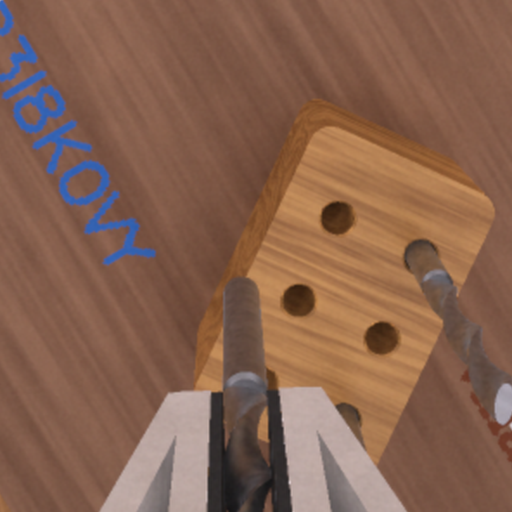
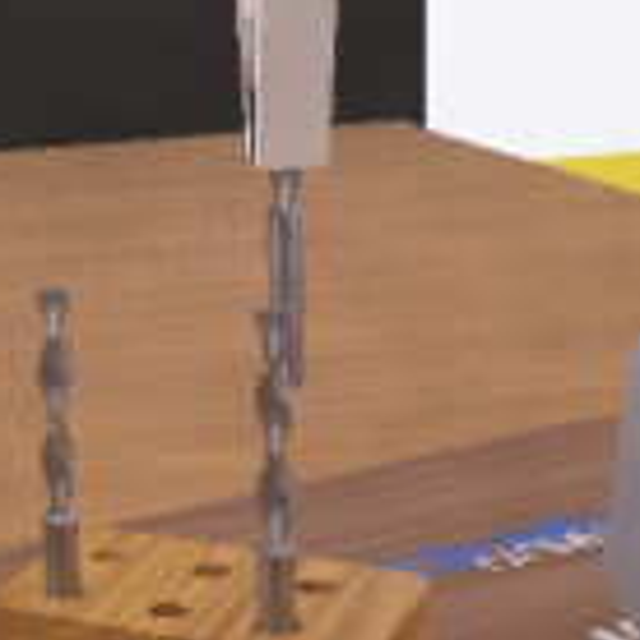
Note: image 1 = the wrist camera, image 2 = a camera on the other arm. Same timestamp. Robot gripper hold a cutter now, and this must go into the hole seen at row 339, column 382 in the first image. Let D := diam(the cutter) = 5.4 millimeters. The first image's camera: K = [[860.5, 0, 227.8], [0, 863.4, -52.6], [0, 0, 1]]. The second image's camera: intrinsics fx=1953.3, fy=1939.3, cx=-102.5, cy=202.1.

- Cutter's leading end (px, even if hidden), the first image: x=241, y=292
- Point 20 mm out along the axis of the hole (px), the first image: x=404, y=401
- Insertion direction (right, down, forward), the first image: [0.00, -0.04, 1.00]
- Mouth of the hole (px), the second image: x=166, y=608
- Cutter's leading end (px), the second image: x=287, y=385
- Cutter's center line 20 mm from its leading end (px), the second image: x=285, y=261
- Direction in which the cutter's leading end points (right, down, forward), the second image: [0.05, 0.98, 0.19]
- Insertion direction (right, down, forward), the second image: [0.05, 0.98, 0.19]
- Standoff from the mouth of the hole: 26 mm
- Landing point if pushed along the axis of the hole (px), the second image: x=289, y=542
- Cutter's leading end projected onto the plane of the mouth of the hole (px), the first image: x=238, y=229
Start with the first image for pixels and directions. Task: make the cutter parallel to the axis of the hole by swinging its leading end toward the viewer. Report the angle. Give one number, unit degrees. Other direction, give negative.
0.0
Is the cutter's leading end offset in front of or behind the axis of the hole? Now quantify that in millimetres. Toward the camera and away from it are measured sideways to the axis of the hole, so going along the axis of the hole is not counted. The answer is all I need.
26 mm in front
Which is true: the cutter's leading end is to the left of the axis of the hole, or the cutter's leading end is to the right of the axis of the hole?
Left
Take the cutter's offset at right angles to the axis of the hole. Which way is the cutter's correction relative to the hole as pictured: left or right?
Right
